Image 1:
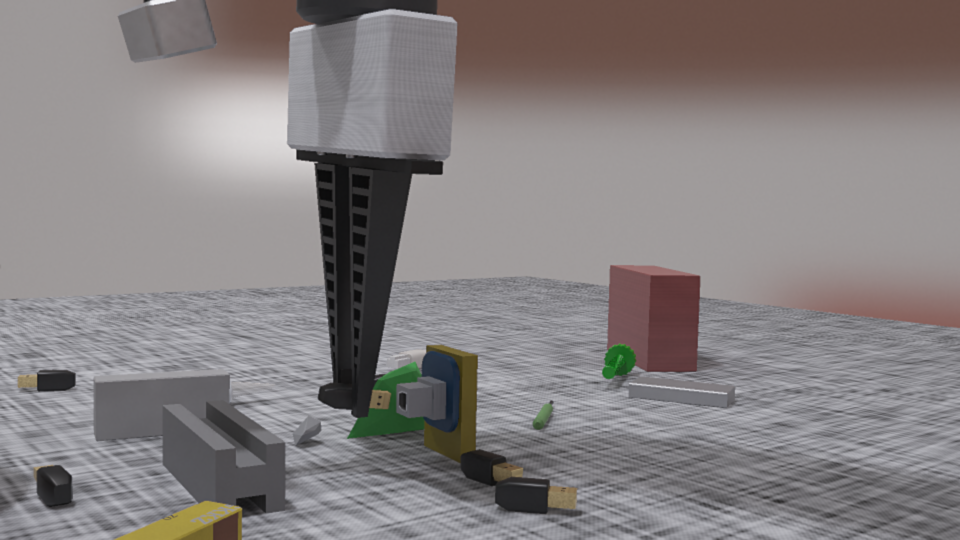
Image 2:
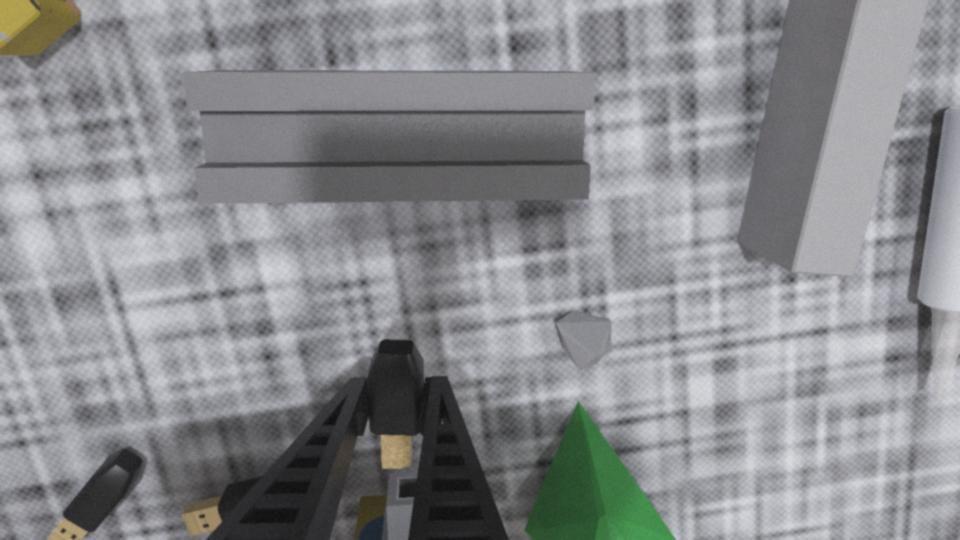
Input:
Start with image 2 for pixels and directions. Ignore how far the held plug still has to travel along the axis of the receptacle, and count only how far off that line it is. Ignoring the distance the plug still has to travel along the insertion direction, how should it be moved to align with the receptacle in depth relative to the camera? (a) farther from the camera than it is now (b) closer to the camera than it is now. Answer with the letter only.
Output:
a
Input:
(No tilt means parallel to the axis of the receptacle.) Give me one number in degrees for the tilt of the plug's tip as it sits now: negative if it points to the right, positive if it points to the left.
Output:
+2°
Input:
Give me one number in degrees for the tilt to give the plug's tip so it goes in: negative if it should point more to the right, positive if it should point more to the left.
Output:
-2°
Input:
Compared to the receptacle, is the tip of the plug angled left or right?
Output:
Left.
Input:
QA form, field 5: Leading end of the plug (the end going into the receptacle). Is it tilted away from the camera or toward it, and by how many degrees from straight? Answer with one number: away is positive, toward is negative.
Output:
9°
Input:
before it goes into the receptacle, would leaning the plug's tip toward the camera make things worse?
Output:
no
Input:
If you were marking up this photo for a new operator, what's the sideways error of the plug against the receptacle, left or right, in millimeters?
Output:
Left, 4.0 mm
